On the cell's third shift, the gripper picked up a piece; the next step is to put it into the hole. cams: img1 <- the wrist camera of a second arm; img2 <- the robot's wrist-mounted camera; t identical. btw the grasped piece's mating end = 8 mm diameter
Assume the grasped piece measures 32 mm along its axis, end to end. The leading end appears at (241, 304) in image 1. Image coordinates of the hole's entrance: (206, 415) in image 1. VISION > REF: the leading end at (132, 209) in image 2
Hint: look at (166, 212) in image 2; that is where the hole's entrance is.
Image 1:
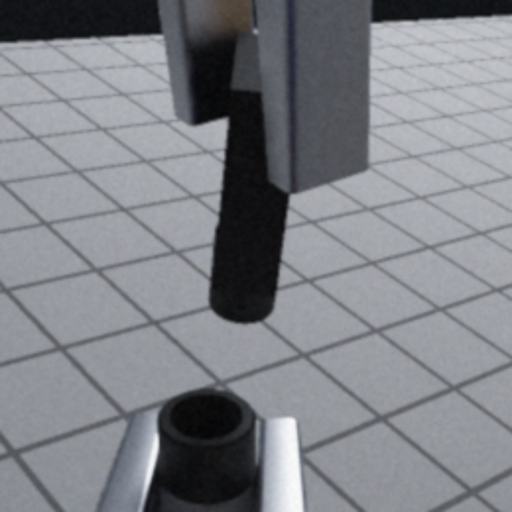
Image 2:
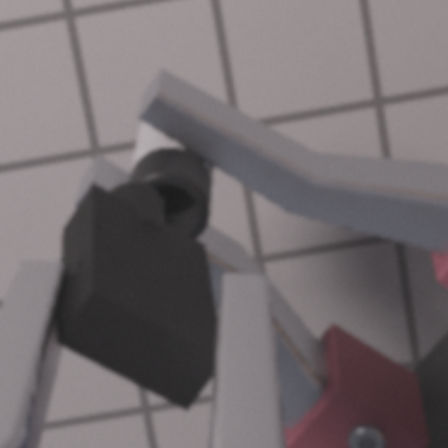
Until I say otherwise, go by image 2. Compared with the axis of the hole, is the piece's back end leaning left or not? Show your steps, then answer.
Leading end at (132, 209)
30 mm back along its center line: (140, 343)
If it were straight, that would be at (105, 353)
The difference has a component of 33.6 px right
At about 9.69 px/mm, that's 33.6 / 9.69 = 3.5 mm
Its back end leans asin(3.5 / 30) = 7° that way, so its leading end points left
Final answer: No

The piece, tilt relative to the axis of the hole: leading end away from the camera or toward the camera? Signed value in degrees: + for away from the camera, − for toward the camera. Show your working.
Leading end at (132, 209)
30 mm back along its center line: (140, 343)
If it were straight, that would be at (105, 353)
The difference has a component of 14.0 px toward the camera
At about 8.08 px/mm, that's 14.0 / 8.08 = 1.7 mm
Its back end leans asin(1.7 / 30) = 3° that way, so its leading end points away from the camera
Final answer: 3

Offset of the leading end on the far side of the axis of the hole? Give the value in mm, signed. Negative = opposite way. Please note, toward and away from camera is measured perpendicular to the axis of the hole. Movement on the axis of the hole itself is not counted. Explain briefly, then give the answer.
Image 2: leading end at (132, 209), hole at (166, 212)
Image 1: leading end at (241, 304), hole at (206, 415)
Let g be the gap along the axis, d the offset away from image 2's camera, and s the offset to the right in image 2
s ≈ -4.5 mm
In image 2 it looks 0.2 mm out along the axis: 0.5 g + 0.87 d + 0.02 s = 0.2
In image 1 it looks 12.9 mm out along the axis: 0.8 g - 0.2 d - 0.57 s = 12.9
Solving: g = 11.4 mm, d = -6.2 mm
Final answer: -6.2

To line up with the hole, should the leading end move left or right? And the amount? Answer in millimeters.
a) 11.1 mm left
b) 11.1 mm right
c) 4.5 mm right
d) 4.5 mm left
c
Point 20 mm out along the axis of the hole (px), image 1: (203, 268)
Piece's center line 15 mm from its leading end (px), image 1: (253, 197)
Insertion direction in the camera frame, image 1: [0.01, 0.91, 0.41]
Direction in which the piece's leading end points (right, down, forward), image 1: [-0.08, 0.87, 0.48]
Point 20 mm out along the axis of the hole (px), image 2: (155, 295)
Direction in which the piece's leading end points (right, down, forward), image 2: [-0.02, -0.32, 0.95]
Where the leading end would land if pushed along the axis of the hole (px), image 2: (140, 166)
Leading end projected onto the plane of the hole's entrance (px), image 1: (241, 383)
